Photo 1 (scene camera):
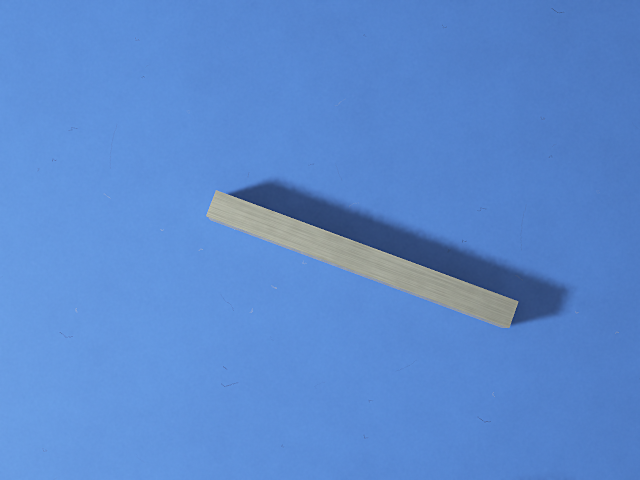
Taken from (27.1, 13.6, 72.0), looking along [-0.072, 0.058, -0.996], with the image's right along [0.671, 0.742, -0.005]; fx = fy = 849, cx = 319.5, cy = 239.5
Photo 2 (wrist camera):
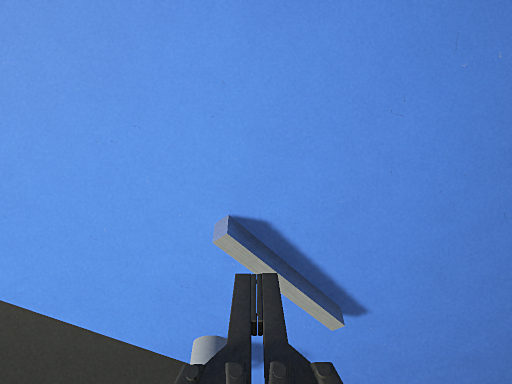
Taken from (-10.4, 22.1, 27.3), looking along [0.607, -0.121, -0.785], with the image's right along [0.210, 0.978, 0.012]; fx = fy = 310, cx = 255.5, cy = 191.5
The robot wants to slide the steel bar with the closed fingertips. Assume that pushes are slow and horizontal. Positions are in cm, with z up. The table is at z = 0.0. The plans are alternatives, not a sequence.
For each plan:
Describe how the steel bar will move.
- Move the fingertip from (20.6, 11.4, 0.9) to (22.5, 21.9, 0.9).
It slides, and turns clockwise by about 30° (seen from above).
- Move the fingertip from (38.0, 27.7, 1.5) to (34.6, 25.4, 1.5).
It slides along with almost no turn.
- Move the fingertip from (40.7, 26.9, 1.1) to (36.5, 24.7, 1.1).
It slides along with almost no turn.
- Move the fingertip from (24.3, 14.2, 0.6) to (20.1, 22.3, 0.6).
It slides, and turns clockwise by about 30° (seen from above).
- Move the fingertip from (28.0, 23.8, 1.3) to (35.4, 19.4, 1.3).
It slides, and turns clockwise by about 20° (seen from above).
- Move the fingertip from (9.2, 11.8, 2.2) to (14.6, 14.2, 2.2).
It slides along with almost no turn.
